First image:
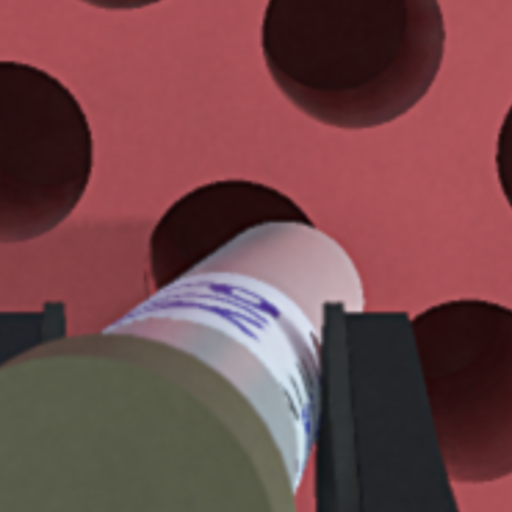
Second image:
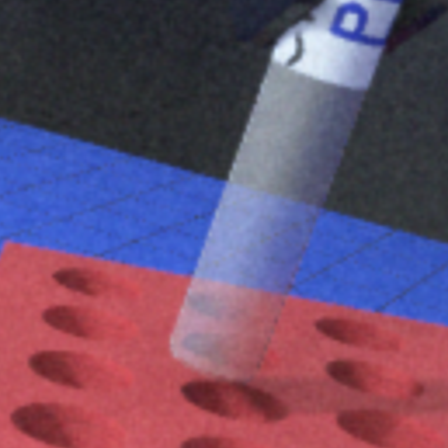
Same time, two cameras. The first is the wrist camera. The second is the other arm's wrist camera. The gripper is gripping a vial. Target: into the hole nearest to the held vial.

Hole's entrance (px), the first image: (235, 271)
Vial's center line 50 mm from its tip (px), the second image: (341, 14)
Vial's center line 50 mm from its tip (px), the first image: (203, 404)
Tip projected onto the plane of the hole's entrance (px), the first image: (283, 290)
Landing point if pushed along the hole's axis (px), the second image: (204, 395)
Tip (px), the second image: (211, 364)
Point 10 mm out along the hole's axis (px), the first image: (234, 294)
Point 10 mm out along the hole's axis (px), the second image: (250, 332)
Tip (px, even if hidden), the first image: (284, 301)
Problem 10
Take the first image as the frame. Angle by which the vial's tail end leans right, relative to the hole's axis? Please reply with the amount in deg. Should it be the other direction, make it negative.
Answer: -6
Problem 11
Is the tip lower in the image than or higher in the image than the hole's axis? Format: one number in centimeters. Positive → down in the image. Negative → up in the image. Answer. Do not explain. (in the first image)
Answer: 0.15
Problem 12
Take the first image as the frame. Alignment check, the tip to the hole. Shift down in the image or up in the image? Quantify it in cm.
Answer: Up, 0.15 cm
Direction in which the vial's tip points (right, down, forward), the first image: [0.14, 0.07, 0.99]
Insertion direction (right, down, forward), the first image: [0.03, -0.01, 1.00]
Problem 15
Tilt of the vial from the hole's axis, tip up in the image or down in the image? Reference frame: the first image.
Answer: Down
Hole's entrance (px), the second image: (234, 400)
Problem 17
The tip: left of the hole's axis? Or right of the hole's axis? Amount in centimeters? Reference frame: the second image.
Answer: Left, 0.42 cm
